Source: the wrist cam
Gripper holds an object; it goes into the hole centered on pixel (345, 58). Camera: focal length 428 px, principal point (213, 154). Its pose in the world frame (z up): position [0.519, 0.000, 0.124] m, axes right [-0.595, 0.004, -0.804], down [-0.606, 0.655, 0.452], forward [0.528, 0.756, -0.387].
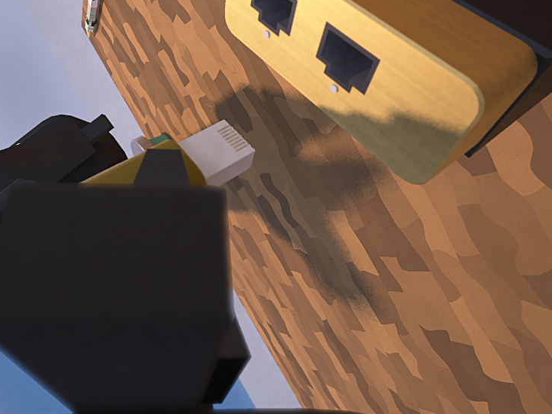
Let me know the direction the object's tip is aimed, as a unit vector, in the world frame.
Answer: [0.02, 0.04, -1.00]

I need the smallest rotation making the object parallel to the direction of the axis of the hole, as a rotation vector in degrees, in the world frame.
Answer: [-3, 1, 0]

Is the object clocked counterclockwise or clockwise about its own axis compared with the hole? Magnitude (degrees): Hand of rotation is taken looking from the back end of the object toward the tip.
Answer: clockwise, 0.5°

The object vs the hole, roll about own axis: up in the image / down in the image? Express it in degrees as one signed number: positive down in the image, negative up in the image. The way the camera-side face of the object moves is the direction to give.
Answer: 0.5

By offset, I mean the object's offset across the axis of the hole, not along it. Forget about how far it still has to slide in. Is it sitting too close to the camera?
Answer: No

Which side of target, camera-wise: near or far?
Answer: Far.

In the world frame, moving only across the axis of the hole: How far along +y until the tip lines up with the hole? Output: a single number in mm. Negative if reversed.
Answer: -22.6

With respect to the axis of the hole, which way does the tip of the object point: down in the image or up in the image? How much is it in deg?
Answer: down, 0.7°

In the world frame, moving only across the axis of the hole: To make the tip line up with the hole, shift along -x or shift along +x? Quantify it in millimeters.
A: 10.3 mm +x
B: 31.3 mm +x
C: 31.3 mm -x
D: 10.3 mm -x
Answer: D

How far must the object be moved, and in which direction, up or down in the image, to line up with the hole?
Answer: 5.0 mm up

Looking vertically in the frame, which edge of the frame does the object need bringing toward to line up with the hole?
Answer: The top edge
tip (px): (238, 143)
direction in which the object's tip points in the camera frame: [0.79, -0.43, 0.43]
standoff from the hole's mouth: 19.0 mm
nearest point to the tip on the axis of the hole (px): (276, 94)
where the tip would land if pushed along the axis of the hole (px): (295, 110)
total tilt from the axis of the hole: 2.8°
